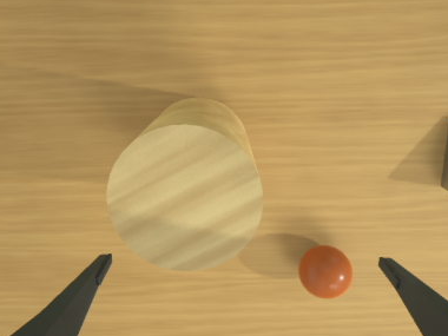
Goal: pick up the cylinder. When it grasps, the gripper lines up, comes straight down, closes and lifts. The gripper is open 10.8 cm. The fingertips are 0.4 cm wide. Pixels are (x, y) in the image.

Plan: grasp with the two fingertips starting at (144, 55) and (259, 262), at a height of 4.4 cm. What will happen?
It's held firmly, and lifts cleanly.
